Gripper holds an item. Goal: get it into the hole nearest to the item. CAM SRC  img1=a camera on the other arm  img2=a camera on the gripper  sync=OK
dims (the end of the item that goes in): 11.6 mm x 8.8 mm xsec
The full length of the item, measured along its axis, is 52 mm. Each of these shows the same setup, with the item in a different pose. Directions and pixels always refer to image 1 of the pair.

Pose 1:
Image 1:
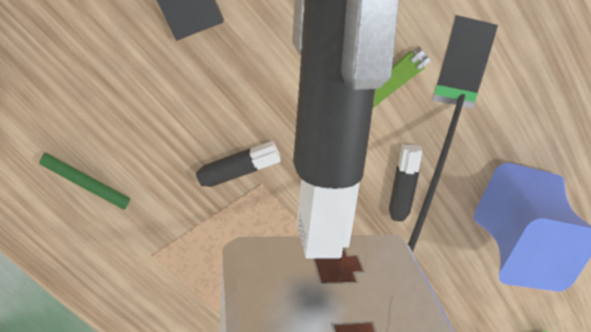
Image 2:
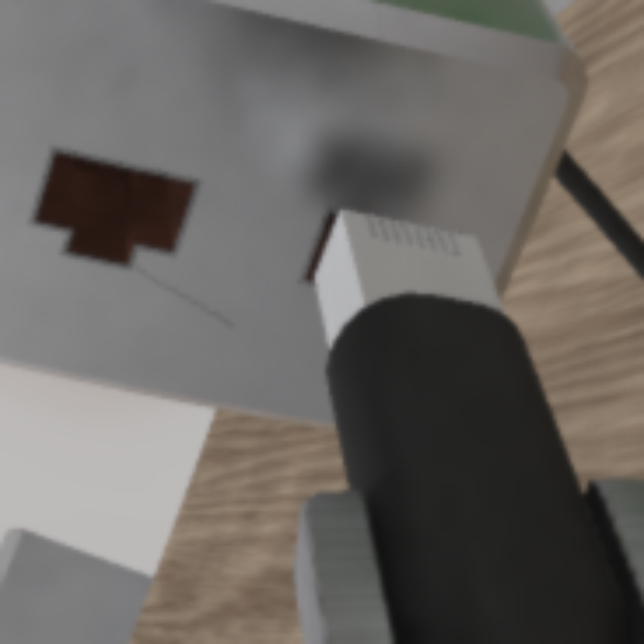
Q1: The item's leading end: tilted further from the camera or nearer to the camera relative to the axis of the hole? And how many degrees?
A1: 0°
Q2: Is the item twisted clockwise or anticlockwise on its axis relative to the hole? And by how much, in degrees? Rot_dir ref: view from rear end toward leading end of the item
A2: 0°
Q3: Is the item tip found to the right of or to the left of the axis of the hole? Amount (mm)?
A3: left, 4 mm
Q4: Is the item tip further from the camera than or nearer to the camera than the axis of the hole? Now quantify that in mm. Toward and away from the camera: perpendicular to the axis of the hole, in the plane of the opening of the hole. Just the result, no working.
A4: nearer, 3 mm
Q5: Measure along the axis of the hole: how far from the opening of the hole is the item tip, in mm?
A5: 7 mm

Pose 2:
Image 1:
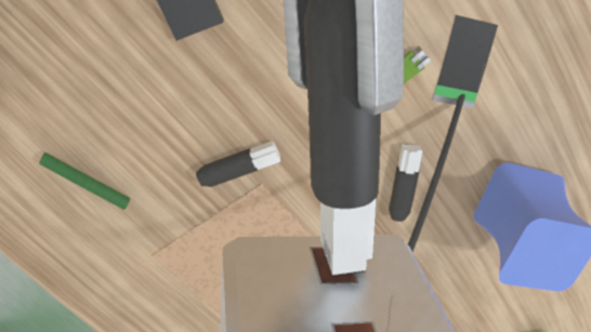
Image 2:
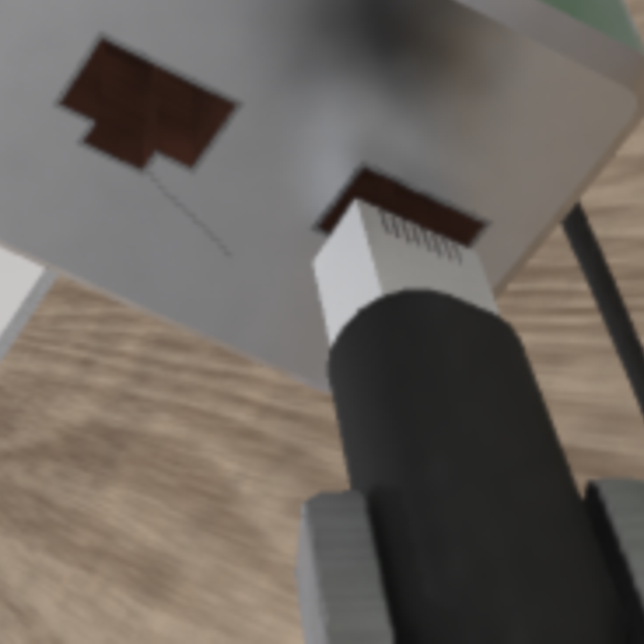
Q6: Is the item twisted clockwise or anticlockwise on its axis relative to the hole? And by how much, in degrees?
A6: anticlockwise, 1°
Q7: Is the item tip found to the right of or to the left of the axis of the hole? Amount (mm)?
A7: right, 2 mm
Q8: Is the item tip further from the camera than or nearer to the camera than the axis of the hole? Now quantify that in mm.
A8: further, 1 mm
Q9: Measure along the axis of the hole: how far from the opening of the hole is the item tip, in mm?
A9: 2 mm

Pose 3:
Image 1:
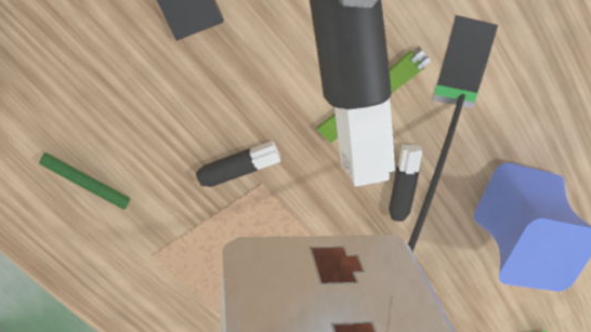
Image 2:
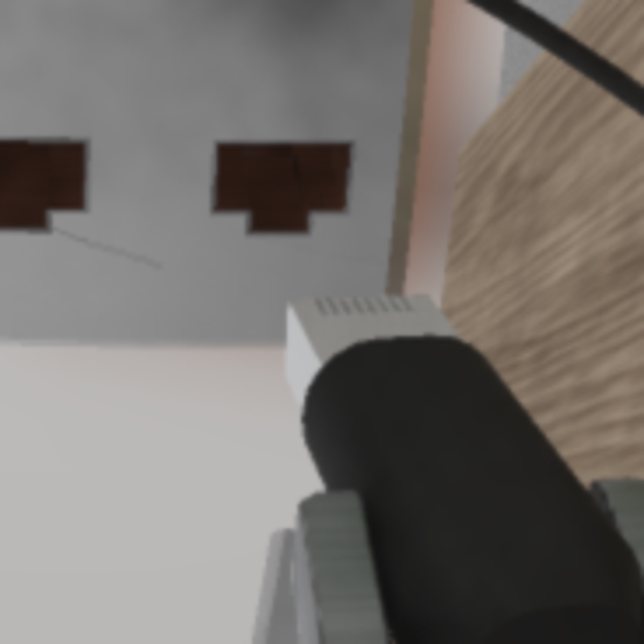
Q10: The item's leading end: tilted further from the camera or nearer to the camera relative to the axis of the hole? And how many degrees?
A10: 0°
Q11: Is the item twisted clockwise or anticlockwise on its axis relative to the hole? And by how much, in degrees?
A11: 0°
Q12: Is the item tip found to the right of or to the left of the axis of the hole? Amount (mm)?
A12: right, 3 mm
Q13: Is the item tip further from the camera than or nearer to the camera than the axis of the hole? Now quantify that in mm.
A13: further, 6 mm
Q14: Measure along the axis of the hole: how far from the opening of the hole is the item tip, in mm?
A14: 18 mm
